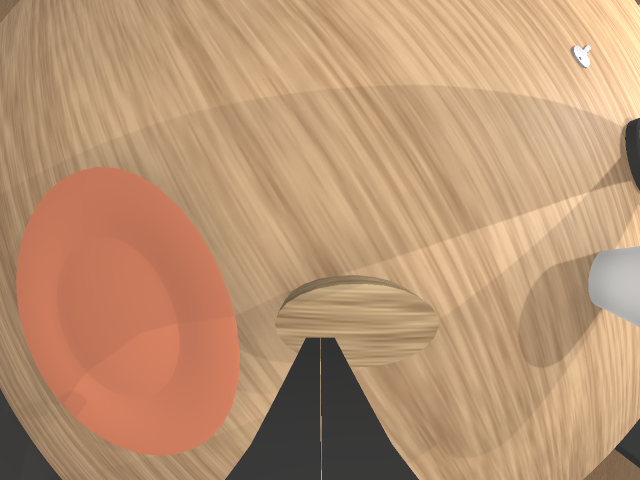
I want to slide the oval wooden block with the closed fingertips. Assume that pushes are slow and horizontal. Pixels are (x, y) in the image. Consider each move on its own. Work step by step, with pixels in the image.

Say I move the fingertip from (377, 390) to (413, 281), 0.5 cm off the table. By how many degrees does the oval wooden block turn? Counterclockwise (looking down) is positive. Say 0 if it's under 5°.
Center of mass: (356, 319)
Looking along the push, its line passes 3.2 cm right of the center of mass.
Pushing on the right turns it counterclockwise.
Answer: 42

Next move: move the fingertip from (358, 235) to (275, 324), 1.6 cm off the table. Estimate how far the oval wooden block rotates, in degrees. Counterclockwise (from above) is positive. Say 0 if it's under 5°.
Center of mass: (356, 319)
Looking along the push, its line passes 3.3 cm right of the center of mass.
Pushing on the right turns it counterclockwise.
Answer: 30

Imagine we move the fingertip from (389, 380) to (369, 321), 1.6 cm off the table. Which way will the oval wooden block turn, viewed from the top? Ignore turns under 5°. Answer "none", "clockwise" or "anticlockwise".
Center of mass: (356, 319)
Looking along the push, its line passes 0.7 cm right of the center of mass.
Pushing on the right turns it counterclockwise.
Answer: anticlockwise

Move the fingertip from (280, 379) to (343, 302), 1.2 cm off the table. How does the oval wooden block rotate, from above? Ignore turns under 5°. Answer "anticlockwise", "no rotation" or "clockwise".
Center of mass: (356, 319)
Looking along the push, its line passes 1.2 cm left of the center of mass.
Pushing on the left turns it clockwise.
Answer: clockwise

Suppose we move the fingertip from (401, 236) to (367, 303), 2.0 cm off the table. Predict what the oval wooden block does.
Center of mass: (356, 319)
Looking along the push, its line passes 0.1 cm left of the center of mass.
That leaves almost no lever to turn it.
Answer: It slides along with almost no turn.

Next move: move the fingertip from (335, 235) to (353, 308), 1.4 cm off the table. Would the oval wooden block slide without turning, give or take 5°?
Center of mass: (356, 319)
The line of the push goes through the center of mass.
That leaves almost no lever to turn it.
Answer: Yes.
